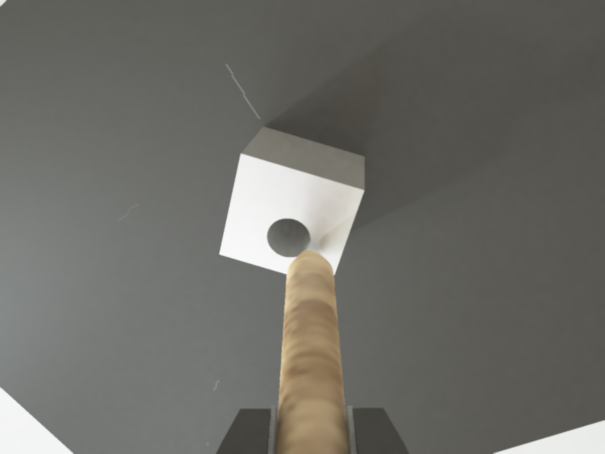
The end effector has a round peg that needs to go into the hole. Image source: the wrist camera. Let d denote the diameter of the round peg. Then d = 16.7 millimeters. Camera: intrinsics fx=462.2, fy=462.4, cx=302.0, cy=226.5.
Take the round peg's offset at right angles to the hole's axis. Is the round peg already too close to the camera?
No

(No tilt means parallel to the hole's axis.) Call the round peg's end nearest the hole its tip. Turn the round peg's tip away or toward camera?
away

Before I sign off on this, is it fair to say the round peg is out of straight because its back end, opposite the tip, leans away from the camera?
Yes

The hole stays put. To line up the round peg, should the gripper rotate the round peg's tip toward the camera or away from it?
Rotate the tip 2.7° away from the camera.

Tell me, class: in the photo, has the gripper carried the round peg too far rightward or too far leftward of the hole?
It has carried it too far rightward.

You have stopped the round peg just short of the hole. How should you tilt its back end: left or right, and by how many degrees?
Left, 7.3°

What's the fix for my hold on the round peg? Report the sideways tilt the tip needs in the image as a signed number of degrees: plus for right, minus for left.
7.3°

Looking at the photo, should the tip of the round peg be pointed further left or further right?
It should be pointed further right.
